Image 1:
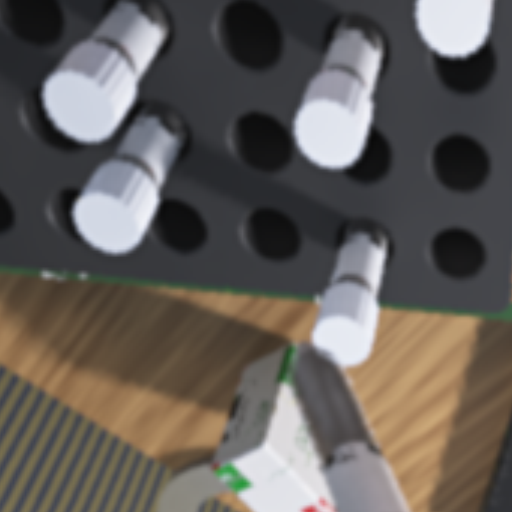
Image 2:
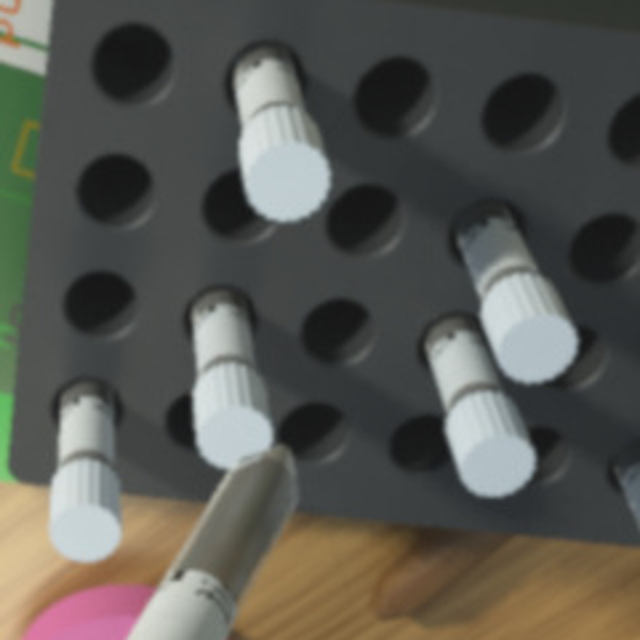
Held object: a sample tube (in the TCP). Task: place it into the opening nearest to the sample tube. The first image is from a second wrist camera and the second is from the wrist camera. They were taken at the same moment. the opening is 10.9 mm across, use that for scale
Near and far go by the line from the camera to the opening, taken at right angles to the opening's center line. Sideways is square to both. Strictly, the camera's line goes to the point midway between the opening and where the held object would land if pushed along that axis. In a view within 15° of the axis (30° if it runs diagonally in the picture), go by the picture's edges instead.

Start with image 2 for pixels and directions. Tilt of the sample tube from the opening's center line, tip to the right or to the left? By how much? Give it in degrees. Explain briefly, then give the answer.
Tip at [282, 453]
30 mm back along its center line: [194, 608]
If it were straight, that would be at [309, 622]
The difference has a component of 111.9 px to the left
At about 10.32 px/mm, that's 111.9 / 10.32 = 10.8 mm
Its rear end leans asin(10.8 / 30) = 21° that way, so its tip points to the right
Answer: 21° right

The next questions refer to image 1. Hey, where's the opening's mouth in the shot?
[360, 154]

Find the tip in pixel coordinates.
[304, 347]

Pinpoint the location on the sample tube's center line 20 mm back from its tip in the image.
[337, 426]

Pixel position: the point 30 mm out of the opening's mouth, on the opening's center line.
[338, 236]

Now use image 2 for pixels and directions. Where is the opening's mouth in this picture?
[242, 207]

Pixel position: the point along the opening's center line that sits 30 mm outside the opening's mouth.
[258, 305]

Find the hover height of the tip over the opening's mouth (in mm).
63.4

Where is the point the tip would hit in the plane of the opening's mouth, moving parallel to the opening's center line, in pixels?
[243, 213]

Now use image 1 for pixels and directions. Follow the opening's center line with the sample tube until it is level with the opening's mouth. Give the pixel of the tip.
[359, 149]

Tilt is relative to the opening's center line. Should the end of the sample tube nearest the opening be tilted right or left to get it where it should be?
right

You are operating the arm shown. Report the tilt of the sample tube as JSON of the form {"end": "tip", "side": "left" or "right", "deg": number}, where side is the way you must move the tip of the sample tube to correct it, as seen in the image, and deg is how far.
{"end": "tip", "side": "right", "deg": 20}
